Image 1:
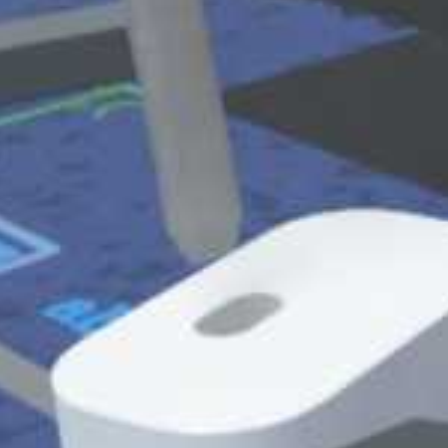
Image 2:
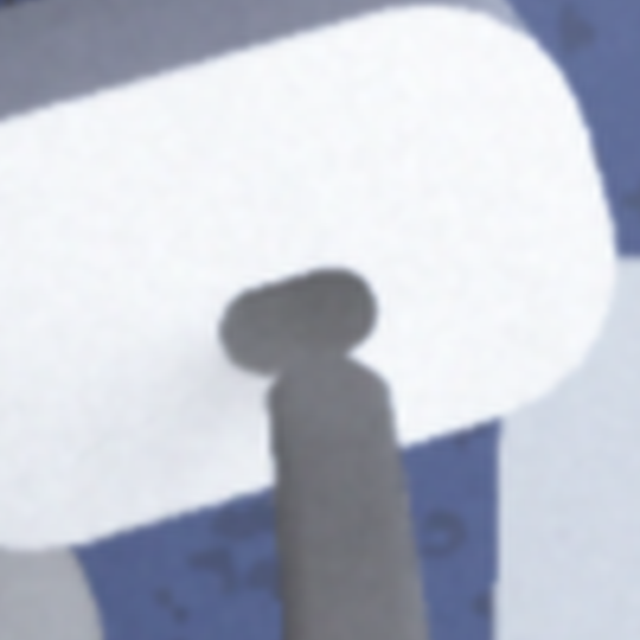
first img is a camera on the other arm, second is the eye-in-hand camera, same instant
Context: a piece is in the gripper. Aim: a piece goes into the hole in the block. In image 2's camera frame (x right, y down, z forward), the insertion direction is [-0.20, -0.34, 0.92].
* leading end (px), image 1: (211, 257)
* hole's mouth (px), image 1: (239, 314)
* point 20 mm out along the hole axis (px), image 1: (221, 150)
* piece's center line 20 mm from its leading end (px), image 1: (178, 83)
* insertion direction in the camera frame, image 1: [0.02, 0.92, 0.38]
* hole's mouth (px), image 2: (299, 321)
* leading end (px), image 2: (327, 370)
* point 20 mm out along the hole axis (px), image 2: (317, 398)
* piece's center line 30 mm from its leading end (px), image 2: (349, 575)
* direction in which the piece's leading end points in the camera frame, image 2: [-0.17, -0.50, 0.85]
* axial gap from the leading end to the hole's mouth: 7 mm
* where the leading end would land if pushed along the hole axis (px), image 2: (320, 343)
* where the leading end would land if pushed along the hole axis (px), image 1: (218, 314)

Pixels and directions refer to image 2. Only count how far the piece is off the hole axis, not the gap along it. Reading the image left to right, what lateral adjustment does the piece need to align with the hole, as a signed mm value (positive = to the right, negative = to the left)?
-1 mm

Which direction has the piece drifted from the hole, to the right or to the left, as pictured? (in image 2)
It has drifted to the right.

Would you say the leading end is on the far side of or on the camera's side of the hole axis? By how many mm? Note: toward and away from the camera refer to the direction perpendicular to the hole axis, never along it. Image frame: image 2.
far side, 2 mm

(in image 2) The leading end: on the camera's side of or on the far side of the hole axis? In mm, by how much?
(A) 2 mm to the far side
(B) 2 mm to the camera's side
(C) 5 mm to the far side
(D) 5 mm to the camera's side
A

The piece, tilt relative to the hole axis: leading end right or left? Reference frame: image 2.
right

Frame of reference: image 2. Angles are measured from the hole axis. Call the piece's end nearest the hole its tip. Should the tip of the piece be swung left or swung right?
It should be swung left.

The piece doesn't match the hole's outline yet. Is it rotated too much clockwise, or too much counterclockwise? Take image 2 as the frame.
It's rotated too much clockwise.

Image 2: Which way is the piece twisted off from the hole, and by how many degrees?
Clockwise, 15°

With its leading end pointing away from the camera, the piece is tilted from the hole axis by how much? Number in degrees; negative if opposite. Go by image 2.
-9

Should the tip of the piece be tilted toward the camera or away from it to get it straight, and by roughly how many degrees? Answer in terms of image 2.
Away from the camera, 9°

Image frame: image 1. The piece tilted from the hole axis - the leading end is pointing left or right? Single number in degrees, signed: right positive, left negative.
4

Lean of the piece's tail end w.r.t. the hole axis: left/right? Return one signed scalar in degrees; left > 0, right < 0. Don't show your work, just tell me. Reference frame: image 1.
4
